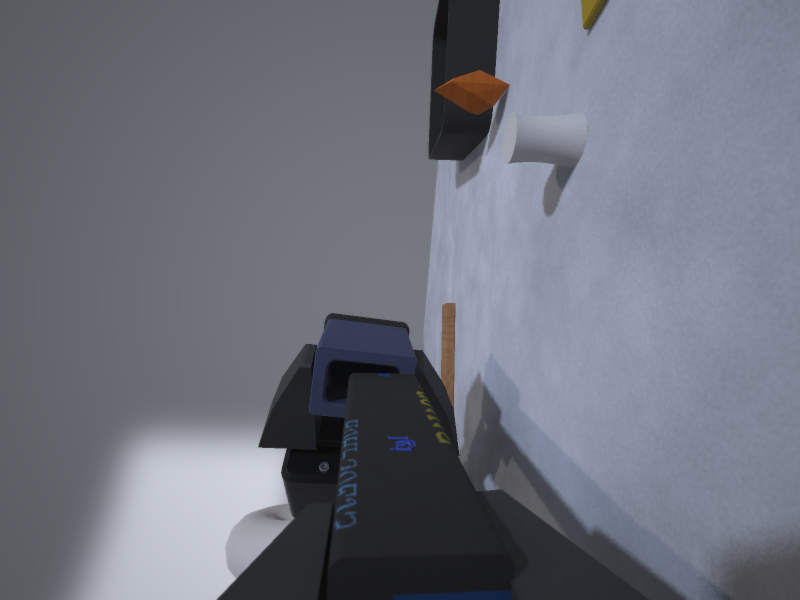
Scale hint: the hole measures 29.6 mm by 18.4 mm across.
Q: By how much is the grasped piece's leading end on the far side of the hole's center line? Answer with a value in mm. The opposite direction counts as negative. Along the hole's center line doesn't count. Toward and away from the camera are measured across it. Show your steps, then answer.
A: Tip at (382, 393), hole at (362, 386)
Gap along the axis ≈ 1.6 mm
Pushed straight in, it lands at (382, 391)
Its miss has a component of 6.4 px farther from the camera
Scale that way ≈ 2.28 px/mm
Offset = 6.4 / 2.28 = 2.8 mm
Final answer: 2.8
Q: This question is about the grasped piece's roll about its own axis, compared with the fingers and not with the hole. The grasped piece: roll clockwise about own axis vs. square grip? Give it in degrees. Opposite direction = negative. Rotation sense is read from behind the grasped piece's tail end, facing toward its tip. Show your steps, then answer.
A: Across its tip, its midline runs from (348, 393) to (416, 393)
Square in the fingers, that would run from (348, 396) to (416, 390)
So it's rolled about 5° clockwise
Final answer: 5
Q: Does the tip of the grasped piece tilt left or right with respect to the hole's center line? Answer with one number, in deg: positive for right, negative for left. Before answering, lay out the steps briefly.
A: Tip at (382, 393)
50 mm back along its center line: (392, 448)
If it were straight, that would be at (388, 469)
The difference has a component of 4.5 px right
At about 3.55 px/mm, that's 4.5 / 3.55 = 1.3 mm
Its tail end leans asin(1.3 / 50) = 1° that way, so its tip points left
Final answer: -1
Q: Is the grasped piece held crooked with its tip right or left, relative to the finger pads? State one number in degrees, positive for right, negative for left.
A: -3
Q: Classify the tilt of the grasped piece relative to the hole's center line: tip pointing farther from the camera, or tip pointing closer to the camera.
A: farther
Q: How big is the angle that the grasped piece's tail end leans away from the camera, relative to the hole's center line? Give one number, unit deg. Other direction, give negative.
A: -7
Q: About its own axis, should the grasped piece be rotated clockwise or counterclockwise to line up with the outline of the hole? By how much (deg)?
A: clockwise, 5°
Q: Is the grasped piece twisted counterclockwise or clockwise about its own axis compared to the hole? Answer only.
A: counterclockwise
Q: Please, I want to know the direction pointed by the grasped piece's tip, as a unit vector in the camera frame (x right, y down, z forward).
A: [-0.10, -0.07, 0.99]
